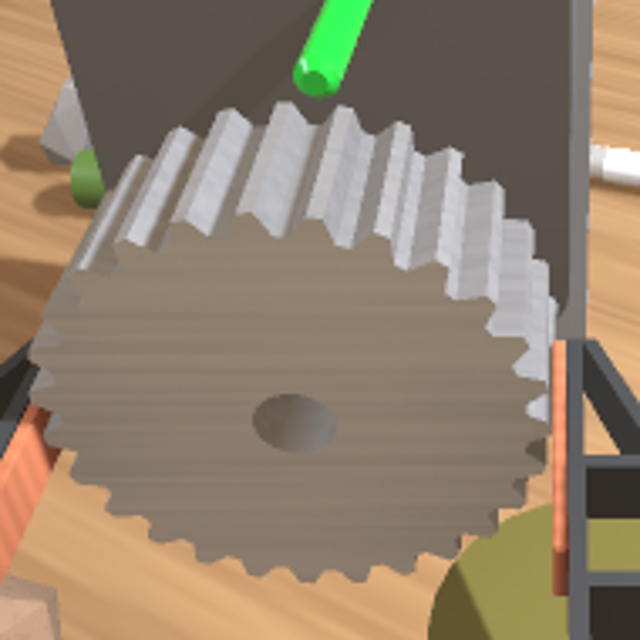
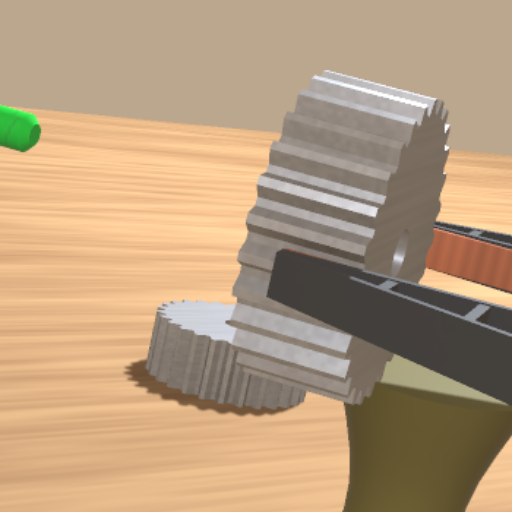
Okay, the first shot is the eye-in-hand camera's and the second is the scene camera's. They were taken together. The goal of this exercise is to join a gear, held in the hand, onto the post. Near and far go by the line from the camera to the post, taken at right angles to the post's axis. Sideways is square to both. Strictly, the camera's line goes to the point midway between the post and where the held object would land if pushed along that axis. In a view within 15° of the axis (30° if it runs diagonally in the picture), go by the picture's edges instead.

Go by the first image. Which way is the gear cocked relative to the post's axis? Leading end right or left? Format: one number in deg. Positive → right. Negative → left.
-2

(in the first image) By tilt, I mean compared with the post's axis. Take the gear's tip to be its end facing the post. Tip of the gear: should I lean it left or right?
Right.

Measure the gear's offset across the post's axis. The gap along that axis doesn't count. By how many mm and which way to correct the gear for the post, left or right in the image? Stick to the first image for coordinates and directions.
10 mm left

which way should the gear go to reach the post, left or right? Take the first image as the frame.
left
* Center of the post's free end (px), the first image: [314, 82]
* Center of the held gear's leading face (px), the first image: [324, 303]
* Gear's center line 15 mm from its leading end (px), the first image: [300, 405]
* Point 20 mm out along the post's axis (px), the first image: [279, 166]
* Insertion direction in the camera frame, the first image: [0.04, -0.63, 0.78]
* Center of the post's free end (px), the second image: [34, 135]
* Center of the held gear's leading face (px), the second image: [291, 222]
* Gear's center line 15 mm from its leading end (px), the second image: [384, 248]
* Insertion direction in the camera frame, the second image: [-0.94, -0.27, 0.23]
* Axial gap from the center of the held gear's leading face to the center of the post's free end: 40 mm
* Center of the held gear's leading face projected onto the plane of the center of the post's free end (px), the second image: [57, 156]
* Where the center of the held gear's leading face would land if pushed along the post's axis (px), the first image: [385, 110]

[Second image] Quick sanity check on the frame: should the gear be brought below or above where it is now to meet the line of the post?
Above

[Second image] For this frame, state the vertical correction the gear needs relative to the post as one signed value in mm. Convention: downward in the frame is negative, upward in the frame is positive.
+2 mm
